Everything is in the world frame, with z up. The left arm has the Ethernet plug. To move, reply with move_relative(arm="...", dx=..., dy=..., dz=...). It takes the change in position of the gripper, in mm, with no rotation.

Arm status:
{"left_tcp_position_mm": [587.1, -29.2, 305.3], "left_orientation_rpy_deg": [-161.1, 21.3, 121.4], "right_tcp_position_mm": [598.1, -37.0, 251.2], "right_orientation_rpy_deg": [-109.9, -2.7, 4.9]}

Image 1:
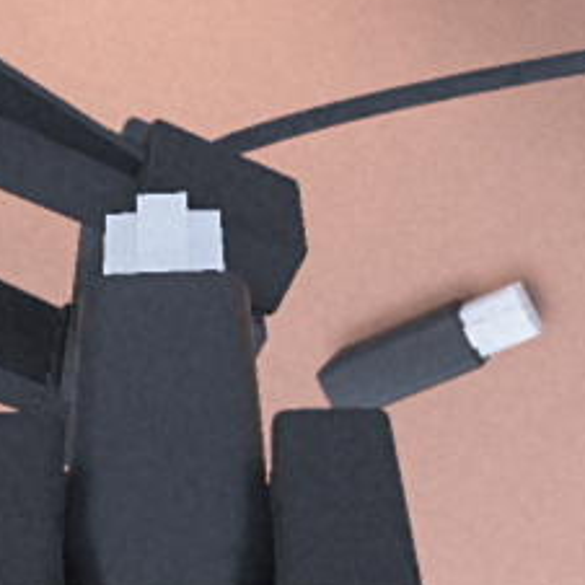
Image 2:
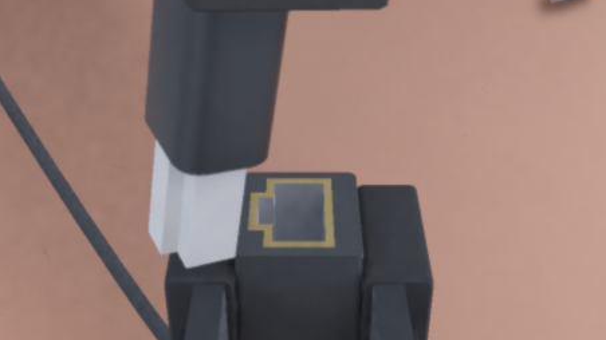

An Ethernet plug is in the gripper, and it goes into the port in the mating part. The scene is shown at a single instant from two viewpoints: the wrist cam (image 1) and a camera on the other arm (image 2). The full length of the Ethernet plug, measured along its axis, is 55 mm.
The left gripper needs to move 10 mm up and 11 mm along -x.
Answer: move_relative(arm="left", dx=-11.0, dy=0.0, dz=10.0)
